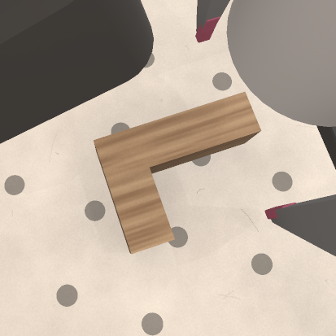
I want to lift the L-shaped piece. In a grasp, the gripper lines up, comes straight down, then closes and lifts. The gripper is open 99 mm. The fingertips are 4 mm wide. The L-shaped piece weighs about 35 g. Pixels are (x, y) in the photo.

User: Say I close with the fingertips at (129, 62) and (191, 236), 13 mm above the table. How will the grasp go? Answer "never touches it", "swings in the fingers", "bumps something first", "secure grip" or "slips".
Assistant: secure grip
